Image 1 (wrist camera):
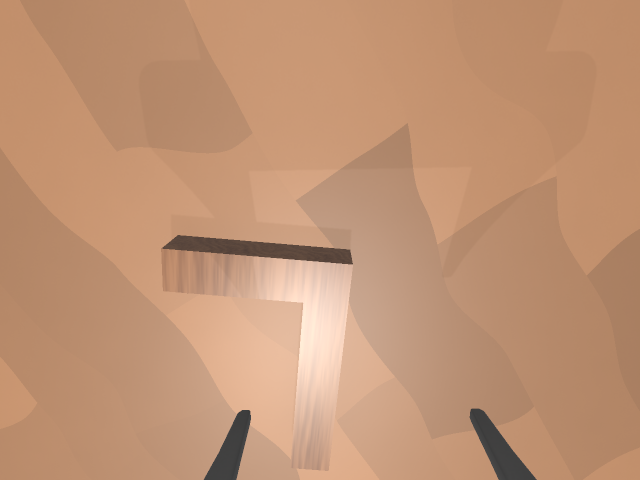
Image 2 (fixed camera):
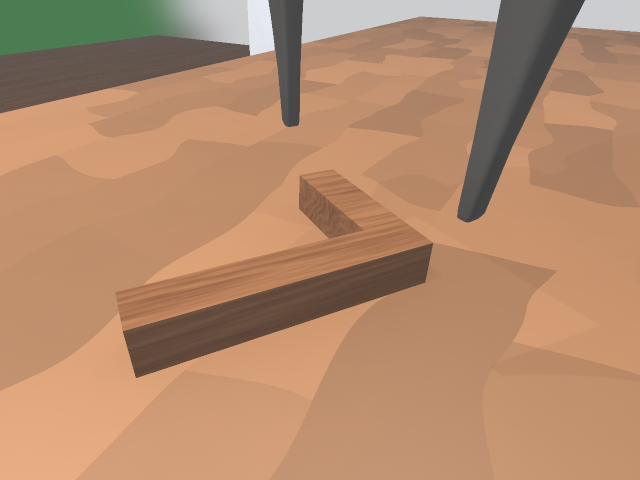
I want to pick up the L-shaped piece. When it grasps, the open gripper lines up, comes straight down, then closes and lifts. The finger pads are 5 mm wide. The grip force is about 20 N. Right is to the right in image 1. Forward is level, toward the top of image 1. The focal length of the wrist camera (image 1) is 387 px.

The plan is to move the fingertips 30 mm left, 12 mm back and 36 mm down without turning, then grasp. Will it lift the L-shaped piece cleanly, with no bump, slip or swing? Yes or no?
No
